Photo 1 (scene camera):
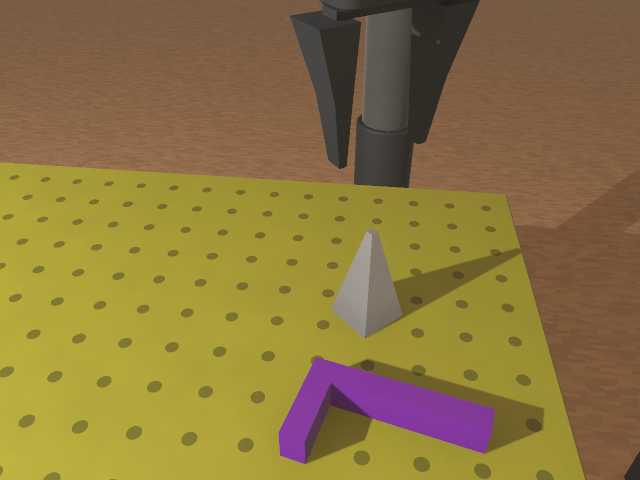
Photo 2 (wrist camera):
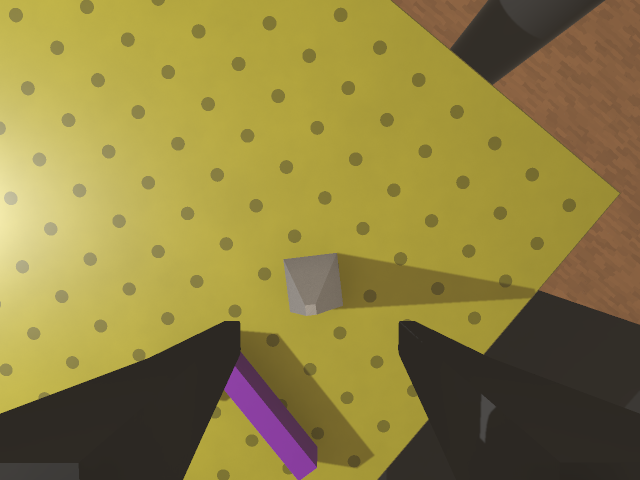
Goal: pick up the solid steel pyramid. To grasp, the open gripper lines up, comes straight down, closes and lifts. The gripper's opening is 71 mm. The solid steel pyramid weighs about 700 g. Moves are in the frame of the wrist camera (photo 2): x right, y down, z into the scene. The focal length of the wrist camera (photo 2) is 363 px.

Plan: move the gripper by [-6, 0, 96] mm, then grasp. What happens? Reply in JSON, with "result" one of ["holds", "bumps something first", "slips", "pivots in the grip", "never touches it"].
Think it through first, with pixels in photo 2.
Open fingertips: [261, 300] and [360, 300]
Their height above the table: 72 mm
Way in: clear.
The fingers overlap it by 24 mm from their tips.
Width at the pads: 18 mm
Once gripped, the pads press on it about 10° from head-on.
Weight: about 700 g
Center of mass: [312, 288], 0 mm horizontally from the middle of where it's gripped
The pads can hold that.
Answer: {"result": "holds"}

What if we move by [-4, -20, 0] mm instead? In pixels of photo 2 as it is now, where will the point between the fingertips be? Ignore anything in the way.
[311, 291]

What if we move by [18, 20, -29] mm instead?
[368, 412]
